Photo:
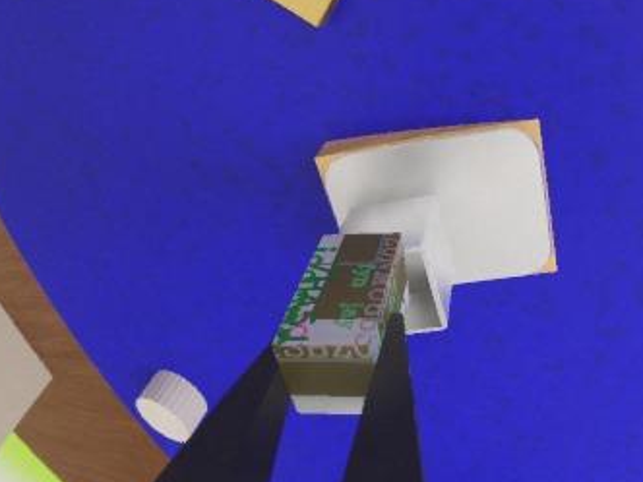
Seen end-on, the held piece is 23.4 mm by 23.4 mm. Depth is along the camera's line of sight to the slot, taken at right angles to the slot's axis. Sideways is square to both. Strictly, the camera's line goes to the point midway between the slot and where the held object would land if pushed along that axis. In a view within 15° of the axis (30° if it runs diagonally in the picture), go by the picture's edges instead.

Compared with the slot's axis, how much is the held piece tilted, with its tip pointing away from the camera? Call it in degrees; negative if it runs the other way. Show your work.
Tip at (367, 266)
30 mm back along its center line: (345, 332)
If it were straight, that would be at (345, 332)
The difference has a component of 0.0 px farther from the camera
At about 2.79 px/mm, that's 0.0 / 2.79 = 0.0 mm
Its rear end leans asin(0.0 / 30) = 0° that way
So: 0
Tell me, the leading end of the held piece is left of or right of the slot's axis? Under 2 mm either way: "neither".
left
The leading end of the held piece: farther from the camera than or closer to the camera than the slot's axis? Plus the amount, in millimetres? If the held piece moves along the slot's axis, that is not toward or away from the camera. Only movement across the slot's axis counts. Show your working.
Tip at (367, 266), slot at (386, 296)
Gap along the axis ≈ 1.3 mm
Pushed straight in, it lands at (368, 264)
Its miss has a component of 25.7 px closer to the camera
Scale that way ≈ 2.57 px/mm
Offset = 25.7 / 2.57 = 10.0 mm
So: closer, 10.0 mm
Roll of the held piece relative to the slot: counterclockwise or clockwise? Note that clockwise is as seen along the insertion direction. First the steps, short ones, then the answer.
Across its tip, its midline runs from (330, 267) to (405, 266)
Matched to the slot, that would run from (332, 272) to (404, 261)
So it's rolled about 9° clockwise
So: clockwise
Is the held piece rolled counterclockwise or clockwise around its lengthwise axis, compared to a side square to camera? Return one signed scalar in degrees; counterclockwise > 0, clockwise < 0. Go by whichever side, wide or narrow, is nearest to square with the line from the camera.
24
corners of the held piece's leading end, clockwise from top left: (323, 235), (401, 232), (409, 297), (337, 298)
